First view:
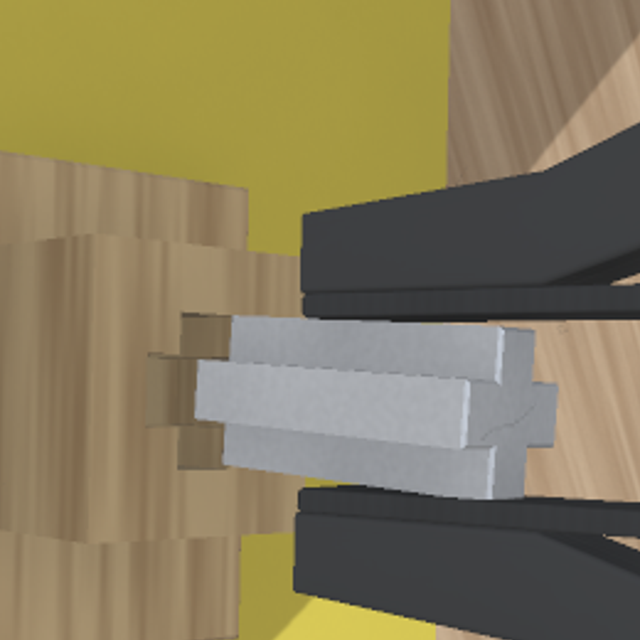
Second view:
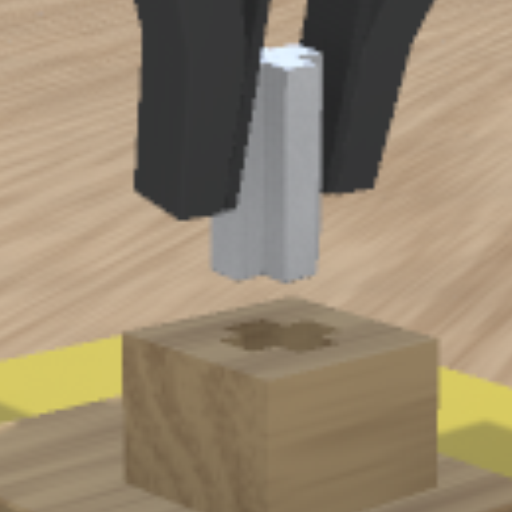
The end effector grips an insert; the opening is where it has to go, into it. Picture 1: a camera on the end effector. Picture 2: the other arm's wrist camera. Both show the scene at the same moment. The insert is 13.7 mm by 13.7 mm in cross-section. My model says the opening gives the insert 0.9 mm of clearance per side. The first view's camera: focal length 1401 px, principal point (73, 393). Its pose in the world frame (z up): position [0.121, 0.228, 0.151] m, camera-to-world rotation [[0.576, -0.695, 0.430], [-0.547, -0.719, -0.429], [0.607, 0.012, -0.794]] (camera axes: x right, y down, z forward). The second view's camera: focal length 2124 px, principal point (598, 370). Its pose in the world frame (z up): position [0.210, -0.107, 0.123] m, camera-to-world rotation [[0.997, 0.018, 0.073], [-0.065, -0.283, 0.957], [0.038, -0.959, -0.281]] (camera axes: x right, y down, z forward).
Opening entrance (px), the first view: (205, 391)
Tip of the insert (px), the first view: (244, 390)
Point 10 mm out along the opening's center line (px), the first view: (278, 393)
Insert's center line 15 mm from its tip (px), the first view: (377, 402)
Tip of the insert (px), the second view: (265, 266)
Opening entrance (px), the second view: (281, 335)
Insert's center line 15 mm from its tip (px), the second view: (266, 154)
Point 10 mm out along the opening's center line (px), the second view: (280, 260)
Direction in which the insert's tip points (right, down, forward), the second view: [-0.06, 0.92, 0.38]
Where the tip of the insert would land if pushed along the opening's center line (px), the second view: (266, 330)
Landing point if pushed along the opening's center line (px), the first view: (182, 389)

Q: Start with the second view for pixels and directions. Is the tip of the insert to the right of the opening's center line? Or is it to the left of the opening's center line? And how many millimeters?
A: 2 mm left

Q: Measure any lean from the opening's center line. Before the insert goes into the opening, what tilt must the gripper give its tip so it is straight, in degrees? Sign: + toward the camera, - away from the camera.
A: +5.9°

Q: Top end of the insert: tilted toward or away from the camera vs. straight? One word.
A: toward

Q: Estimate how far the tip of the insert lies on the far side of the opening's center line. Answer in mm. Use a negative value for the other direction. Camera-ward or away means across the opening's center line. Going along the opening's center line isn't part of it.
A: 3

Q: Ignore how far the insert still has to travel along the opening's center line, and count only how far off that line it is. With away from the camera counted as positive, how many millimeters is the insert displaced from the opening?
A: 3 mm
